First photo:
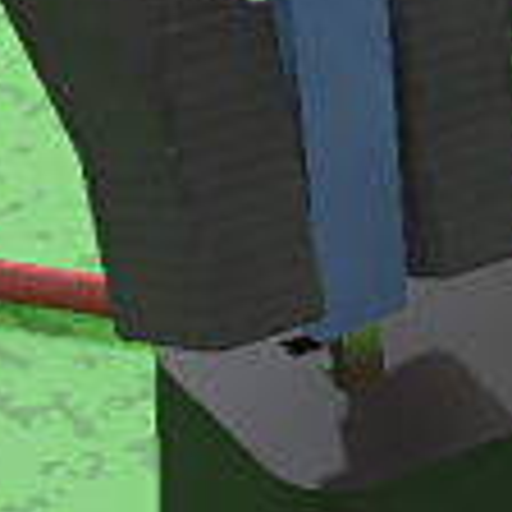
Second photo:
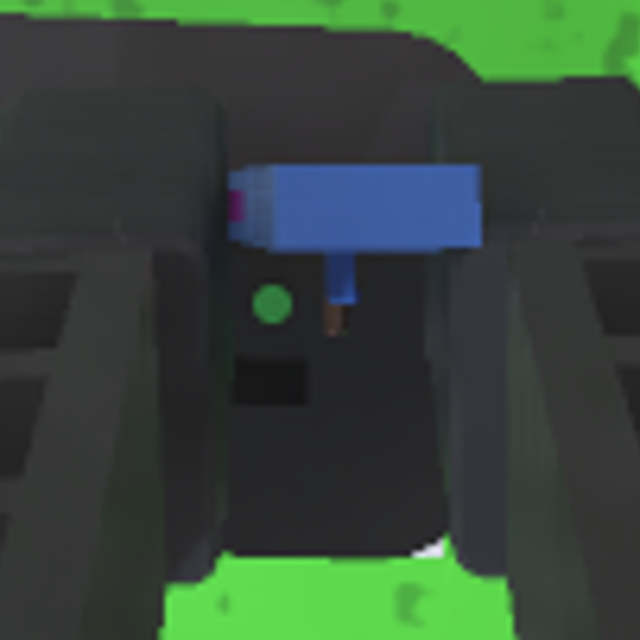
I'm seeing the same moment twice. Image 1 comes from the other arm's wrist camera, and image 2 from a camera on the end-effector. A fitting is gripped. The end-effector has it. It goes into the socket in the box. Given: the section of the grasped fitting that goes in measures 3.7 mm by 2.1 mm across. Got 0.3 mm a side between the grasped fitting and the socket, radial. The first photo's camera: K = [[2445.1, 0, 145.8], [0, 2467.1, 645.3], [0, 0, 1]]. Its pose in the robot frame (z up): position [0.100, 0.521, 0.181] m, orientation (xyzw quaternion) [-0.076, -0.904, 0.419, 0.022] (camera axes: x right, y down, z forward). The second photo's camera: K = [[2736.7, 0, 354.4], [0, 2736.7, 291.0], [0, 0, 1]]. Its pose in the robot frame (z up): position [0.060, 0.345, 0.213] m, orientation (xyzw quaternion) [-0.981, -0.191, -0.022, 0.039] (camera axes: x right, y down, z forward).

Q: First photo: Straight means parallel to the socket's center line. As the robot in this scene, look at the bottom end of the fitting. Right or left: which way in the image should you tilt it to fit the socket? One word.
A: left
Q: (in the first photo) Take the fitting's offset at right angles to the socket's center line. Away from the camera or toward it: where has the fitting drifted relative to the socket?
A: Toward it
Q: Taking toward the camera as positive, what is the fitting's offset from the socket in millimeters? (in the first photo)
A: 8.4 mm
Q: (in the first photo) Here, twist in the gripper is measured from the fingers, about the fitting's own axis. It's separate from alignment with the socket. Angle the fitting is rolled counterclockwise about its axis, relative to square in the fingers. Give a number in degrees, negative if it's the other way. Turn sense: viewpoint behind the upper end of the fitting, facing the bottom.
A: -1
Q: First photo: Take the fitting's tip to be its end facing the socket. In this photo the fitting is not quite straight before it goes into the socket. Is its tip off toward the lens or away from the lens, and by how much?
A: Toward the lens, 3°
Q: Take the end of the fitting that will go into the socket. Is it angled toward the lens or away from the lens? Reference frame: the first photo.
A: Toward the lens
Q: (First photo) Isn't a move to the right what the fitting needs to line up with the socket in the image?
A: No
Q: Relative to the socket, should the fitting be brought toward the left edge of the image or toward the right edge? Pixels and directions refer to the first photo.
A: It should be brought toward the left edge.
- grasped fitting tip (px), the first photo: (359, 383)
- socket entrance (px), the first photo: (307, 343)
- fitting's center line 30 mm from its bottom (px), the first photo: (329, 32)
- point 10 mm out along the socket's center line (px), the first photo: (309, 239)
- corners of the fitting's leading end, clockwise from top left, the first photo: (333, 386), (369, 370), (385, 380), (348, 396)
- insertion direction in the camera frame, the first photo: [0.02, 0.76, 0.65]
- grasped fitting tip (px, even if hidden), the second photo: (294, 204)
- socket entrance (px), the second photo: (269, 380)
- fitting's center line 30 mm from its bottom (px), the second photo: (359, 206)
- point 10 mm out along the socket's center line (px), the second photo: (274, 373)
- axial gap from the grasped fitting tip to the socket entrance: 1.8 mm
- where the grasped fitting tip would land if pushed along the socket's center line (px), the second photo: (293, 207)
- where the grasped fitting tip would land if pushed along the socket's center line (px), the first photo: (358, 402)
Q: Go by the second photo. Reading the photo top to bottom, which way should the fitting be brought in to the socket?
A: Toward the bottom
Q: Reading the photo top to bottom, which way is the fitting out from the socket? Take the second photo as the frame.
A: Toward the top
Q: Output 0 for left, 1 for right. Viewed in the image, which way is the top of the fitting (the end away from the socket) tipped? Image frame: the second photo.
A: 1
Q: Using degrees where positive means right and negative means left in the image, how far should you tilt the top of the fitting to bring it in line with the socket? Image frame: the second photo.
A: -3°
